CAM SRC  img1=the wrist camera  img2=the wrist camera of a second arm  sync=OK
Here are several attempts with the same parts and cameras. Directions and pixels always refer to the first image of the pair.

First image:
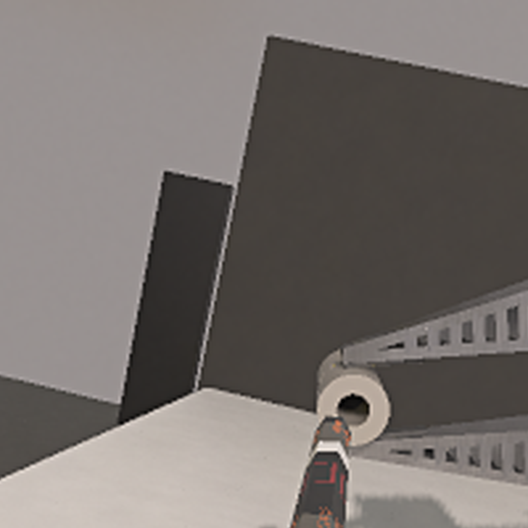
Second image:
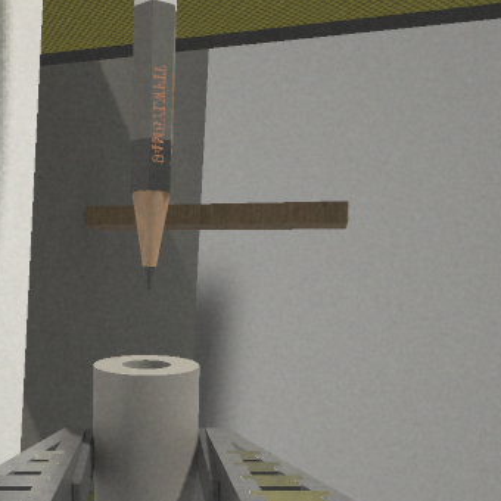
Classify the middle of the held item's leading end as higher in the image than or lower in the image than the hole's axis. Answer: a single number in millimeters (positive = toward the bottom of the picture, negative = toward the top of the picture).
0.0
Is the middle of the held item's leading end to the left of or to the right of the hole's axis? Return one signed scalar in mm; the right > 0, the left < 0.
-4.4
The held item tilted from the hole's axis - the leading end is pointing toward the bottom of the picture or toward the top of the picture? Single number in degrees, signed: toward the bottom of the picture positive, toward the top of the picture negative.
1
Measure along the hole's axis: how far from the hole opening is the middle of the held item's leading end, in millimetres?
11.7 mm

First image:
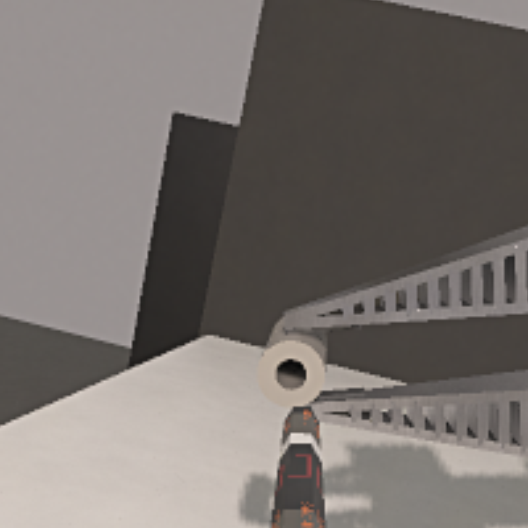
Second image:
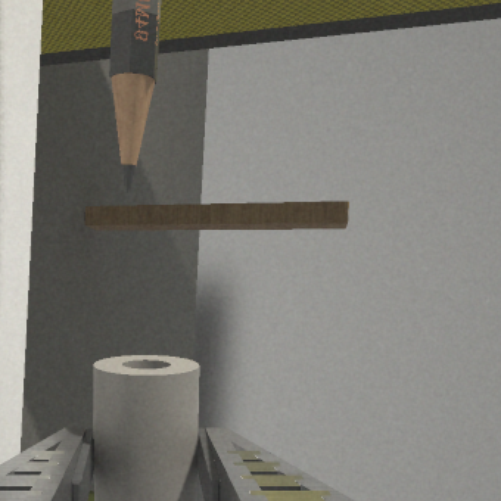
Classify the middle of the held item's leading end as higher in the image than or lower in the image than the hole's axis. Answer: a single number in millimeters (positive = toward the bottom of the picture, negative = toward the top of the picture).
2.7
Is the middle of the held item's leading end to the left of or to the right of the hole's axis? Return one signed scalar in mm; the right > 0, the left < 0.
3.6
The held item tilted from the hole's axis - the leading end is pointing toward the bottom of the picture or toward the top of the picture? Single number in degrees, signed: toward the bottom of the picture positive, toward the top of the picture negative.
3
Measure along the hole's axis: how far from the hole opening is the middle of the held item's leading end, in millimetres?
26.7 mm

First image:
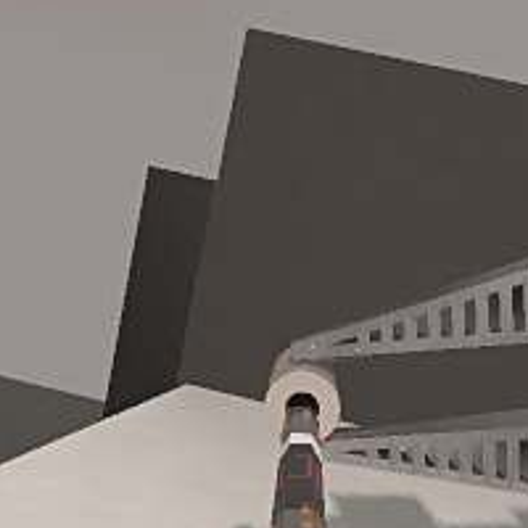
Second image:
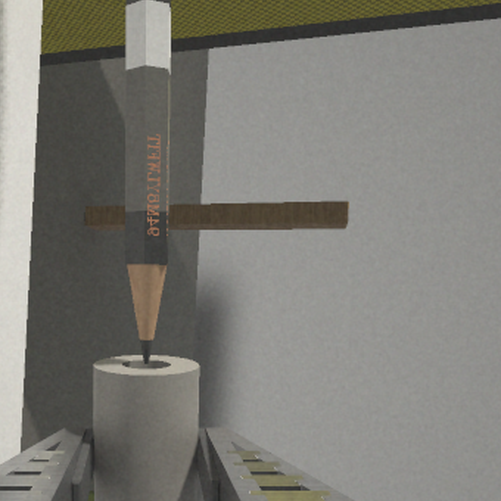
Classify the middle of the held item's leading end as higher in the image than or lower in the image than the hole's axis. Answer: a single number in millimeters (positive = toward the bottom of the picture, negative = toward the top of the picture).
0.0
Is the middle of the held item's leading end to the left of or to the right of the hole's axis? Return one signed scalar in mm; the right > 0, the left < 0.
0.0
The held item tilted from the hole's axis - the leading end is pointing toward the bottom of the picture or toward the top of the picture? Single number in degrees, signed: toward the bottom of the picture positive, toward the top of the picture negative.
0
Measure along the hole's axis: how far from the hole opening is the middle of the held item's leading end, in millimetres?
0.2 mm

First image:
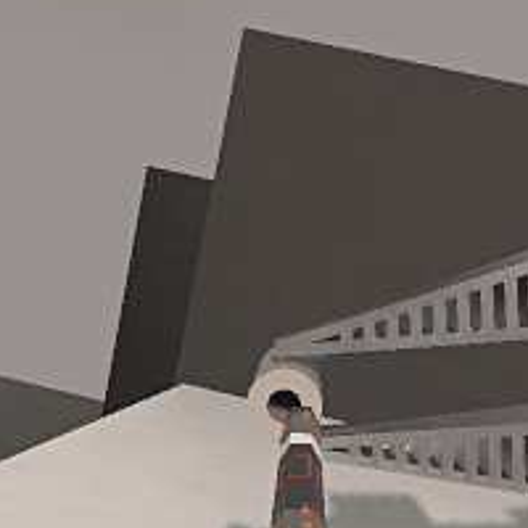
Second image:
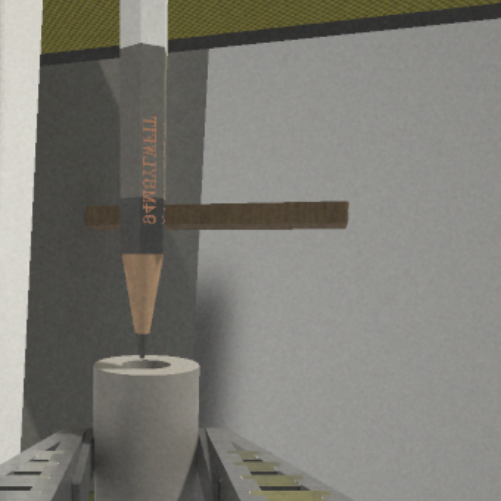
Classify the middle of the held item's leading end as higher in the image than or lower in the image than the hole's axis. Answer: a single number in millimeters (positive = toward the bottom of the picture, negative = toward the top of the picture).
0.3
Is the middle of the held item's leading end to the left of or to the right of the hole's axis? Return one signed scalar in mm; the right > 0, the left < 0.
4.0
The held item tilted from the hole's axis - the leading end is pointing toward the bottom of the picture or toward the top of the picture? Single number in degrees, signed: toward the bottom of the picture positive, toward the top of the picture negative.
0
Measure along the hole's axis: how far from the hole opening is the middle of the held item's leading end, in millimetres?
1.7 mm

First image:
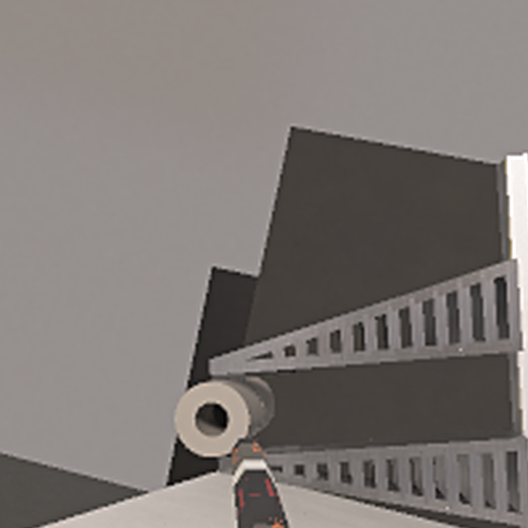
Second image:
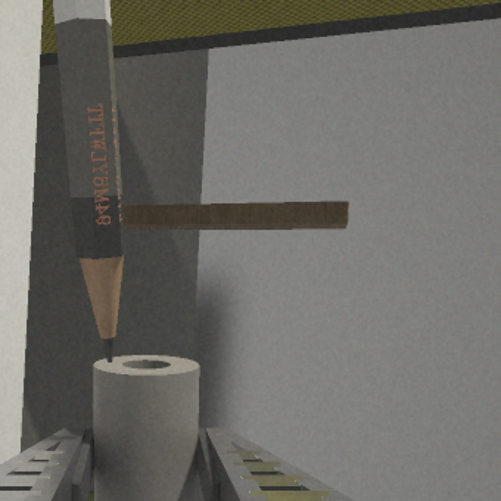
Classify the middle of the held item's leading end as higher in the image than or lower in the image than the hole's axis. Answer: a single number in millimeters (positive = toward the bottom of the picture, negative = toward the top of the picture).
4.8
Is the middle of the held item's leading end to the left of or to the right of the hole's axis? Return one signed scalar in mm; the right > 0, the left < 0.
7.9
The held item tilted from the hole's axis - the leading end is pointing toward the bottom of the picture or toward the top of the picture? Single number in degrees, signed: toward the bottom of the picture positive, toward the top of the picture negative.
-3
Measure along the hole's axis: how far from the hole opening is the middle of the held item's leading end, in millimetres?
1.8 mm

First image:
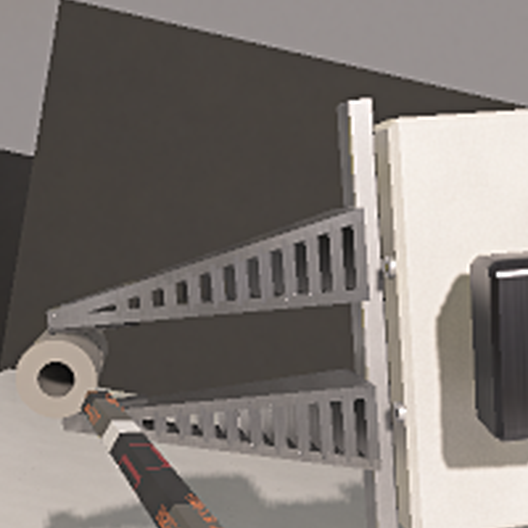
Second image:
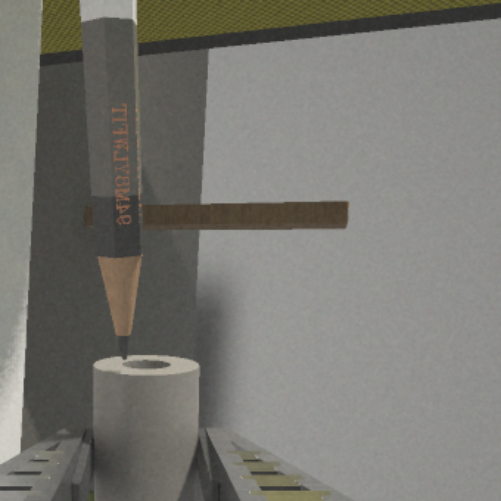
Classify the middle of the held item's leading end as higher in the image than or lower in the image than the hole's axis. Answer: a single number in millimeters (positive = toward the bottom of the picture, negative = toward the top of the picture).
2.7
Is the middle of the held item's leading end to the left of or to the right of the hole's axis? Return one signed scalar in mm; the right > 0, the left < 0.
6.8
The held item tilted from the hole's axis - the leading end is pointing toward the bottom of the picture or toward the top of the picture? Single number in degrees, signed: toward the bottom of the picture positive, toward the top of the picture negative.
-1
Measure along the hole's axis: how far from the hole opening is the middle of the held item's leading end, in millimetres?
2.0 mm
